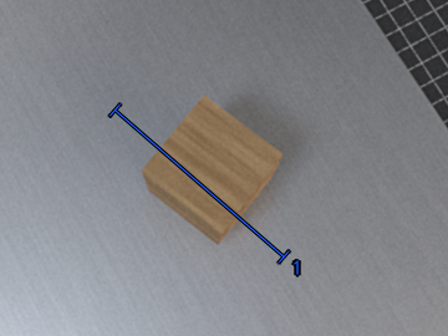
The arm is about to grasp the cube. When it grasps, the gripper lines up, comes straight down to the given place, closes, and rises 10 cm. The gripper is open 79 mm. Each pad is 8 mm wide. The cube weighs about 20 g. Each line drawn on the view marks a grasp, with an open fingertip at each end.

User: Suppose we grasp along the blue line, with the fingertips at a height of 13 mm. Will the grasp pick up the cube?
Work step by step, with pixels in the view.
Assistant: Open fingertips: [115, 110] and [283, 256]
Way in: clear.
The fingers overlap it by 20 mm from their tips.
Width at the pads: 32 mm
Once gripped, the pads press on it head-on.
Weight: about 20 g
Center of mass: [211, 174], 5 mm horizontally from the middle of where it's gripped
The pads can hold that.
Answer: Yes
